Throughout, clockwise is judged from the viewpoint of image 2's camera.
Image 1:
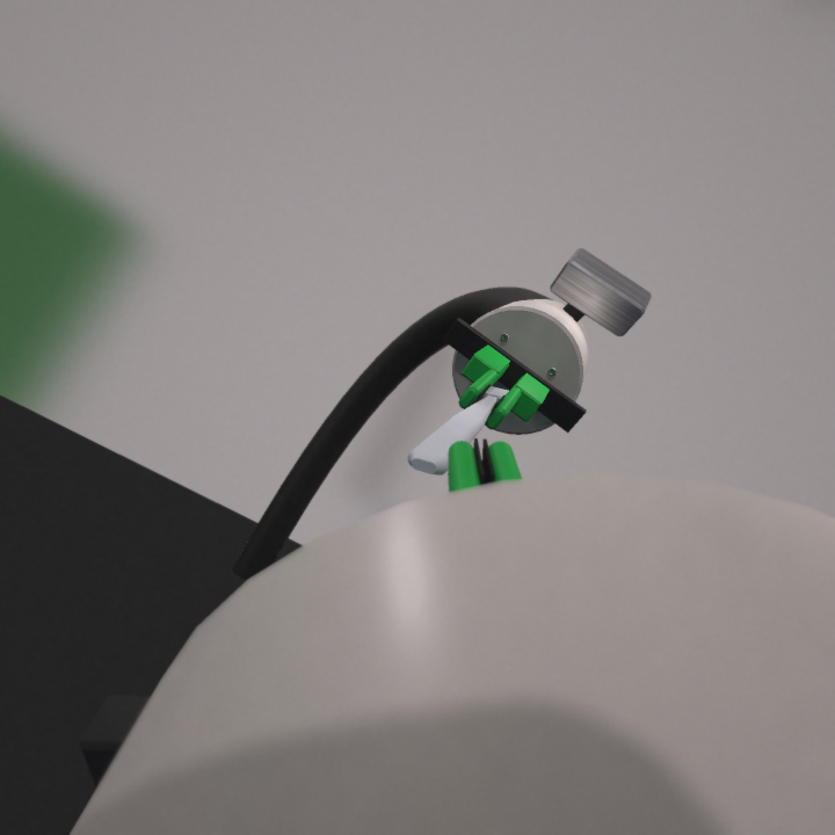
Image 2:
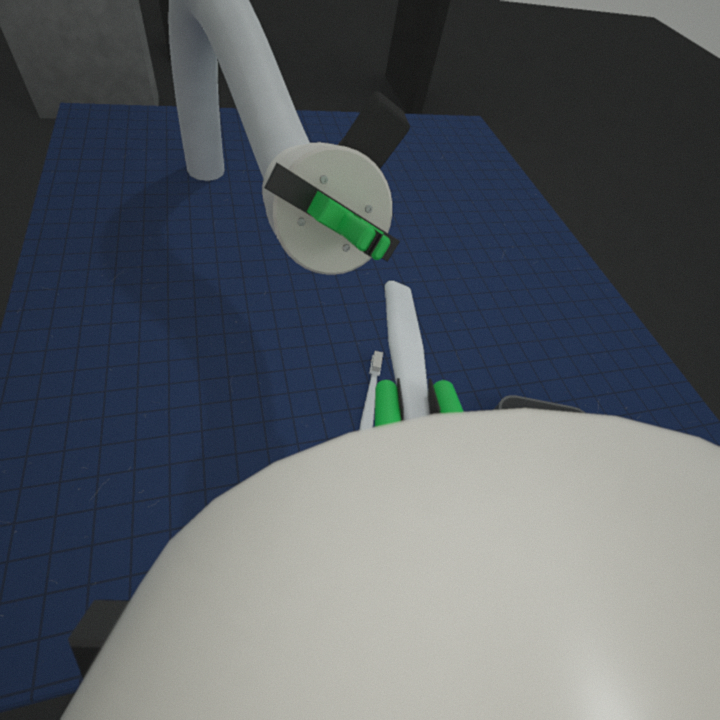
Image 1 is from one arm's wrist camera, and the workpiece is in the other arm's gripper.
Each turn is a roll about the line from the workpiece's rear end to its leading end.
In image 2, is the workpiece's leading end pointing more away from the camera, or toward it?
away

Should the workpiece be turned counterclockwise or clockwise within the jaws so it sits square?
counterclockwise
